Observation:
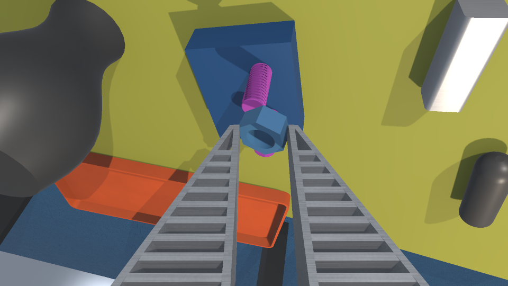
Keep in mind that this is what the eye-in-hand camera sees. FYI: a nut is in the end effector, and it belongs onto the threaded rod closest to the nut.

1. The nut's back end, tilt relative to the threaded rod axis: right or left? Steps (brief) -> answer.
Leading end at x=267, y=122
10 mm back along its center line: x=260, y=139
If it were straight, that would be at x=264, y=138
The difference has a component of 3.7 px left
At about 2.32 px/mm, that's 3.7 / 2.32 = 1.6 mm
Its back end leans asin(1.6 / 10) = 9° that way, so its leading end points right
Answer: Left
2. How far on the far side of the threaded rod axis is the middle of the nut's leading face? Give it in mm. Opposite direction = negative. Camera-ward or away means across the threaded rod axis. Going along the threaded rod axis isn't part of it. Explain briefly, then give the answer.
Leading end at x=267, y=122, threaded rod at x=252, y=107
Gap along the axis ≈ 12.9 mm
Pushed straight on, it lands at x=271, y=102
Its miss has a component of 9.4 px towards the camera
Scale that way ≈ 1.49 px/mm
Offset = 9.4 / 1.49 = 6.3 mm
Answer: -6.3
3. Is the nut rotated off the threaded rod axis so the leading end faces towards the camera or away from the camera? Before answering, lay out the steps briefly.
If it were straight, the nut would be seen about 47° from end-on
It's seen about 53° from end-on
Its back end leans 53 - 47 = 6° away from the camera, so its leading end points towards the camera
Answer: Towards
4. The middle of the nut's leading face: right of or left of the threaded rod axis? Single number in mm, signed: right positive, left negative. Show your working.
Leading end at x=267, y=122, threaded rod at x=252, y=107
Gap along the axis ≈ 12.9 mm
Pushed straight on, it lands at x=271, y=102
Its miss has a component of 17.0 px right
Scale that way ≈ 2.08 px/mm
Offset = 17.0 / 2.08 = 8.2 mm
Answer: 8.2
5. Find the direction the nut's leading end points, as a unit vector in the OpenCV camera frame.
[0.33, -0.77, 0.54]
